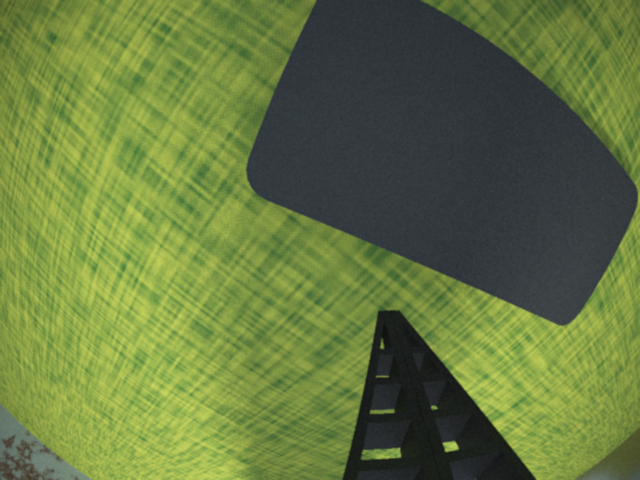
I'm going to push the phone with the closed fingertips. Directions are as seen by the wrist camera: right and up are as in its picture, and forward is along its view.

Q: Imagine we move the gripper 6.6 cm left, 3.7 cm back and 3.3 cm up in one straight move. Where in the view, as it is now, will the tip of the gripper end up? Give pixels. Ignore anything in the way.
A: (164, 223)

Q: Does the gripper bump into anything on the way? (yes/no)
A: no

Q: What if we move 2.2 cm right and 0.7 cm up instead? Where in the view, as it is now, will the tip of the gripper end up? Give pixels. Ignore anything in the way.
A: (441, 296)

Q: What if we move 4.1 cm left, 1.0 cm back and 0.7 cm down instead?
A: (274, 344)

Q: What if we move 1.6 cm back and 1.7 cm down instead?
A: (395, 377)
